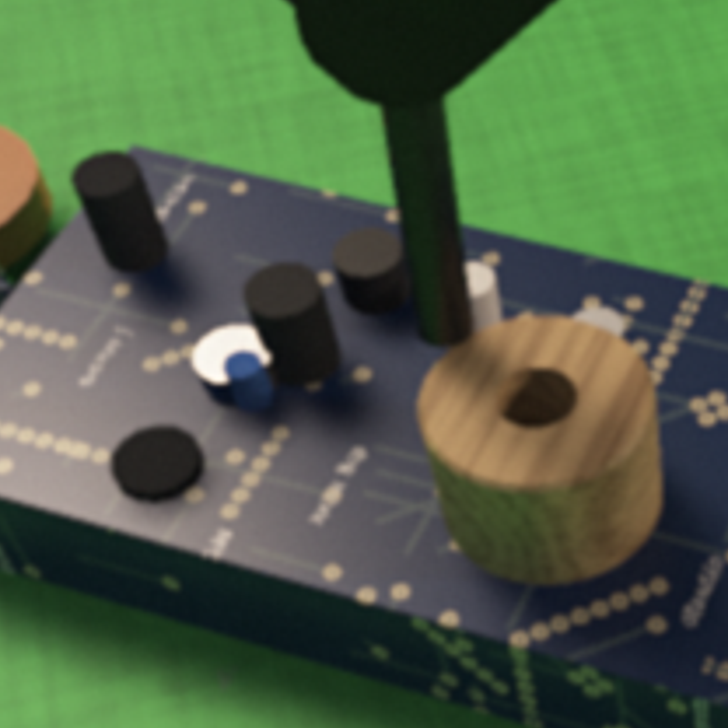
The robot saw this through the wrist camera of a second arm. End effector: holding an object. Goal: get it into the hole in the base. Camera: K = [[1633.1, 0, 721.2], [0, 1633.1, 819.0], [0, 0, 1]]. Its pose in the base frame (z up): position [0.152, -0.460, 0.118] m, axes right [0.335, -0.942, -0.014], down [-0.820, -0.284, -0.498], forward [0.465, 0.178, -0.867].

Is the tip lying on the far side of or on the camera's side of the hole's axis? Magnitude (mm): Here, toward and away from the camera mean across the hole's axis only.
8 mm to the far side
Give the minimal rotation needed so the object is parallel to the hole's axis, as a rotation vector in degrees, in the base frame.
[0, -6, 0]
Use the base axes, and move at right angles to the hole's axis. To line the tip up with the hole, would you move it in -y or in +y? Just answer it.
-y
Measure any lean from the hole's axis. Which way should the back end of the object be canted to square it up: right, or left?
It should be canted left.
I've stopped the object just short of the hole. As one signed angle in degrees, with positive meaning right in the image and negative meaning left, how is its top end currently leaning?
3°
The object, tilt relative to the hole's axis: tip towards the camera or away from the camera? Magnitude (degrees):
6° towards
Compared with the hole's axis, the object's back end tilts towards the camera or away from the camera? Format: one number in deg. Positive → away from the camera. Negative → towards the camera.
6
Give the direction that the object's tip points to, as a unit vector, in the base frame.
[-0.11, -0.01, -0.99]
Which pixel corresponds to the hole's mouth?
x=536, y=397
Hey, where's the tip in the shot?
x=445, y=329
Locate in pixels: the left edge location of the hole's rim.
x=495, y=403
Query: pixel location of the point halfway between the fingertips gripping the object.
x=340, y=19
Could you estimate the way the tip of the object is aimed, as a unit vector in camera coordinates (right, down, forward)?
[-0.02, 0.59, 0.81]
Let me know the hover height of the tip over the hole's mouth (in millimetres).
1
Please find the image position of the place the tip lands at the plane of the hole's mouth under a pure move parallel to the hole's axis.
x=447, y=339
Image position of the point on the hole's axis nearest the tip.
x=534, y=387
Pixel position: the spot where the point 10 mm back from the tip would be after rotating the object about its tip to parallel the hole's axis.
x=424, y=227
